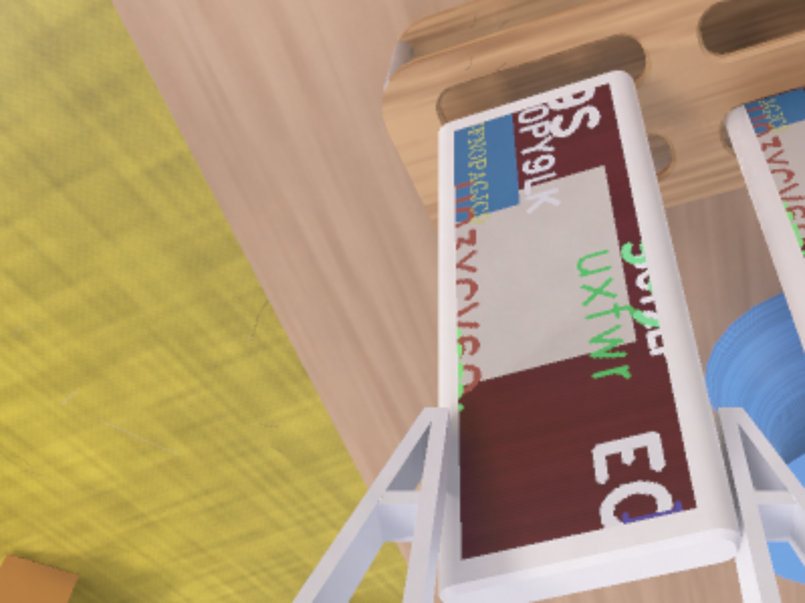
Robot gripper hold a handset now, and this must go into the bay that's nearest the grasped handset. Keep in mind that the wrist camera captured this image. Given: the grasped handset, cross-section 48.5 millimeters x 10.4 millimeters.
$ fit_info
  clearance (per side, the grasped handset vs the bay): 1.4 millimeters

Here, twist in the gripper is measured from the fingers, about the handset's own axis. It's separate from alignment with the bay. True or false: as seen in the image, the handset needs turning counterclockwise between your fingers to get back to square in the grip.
False

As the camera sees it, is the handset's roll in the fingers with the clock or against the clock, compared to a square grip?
against the clock

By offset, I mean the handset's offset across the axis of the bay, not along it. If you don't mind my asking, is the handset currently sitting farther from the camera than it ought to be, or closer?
farther

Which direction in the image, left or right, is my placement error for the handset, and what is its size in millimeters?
Left, 1.7 mm

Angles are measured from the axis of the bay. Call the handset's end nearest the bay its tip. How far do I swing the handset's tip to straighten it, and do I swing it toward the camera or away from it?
9.3°, away from the camera

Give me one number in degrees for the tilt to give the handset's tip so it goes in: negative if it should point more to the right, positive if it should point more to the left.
-3.2°

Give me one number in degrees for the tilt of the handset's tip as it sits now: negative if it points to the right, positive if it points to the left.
+3.2°

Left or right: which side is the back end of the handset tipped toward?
Right
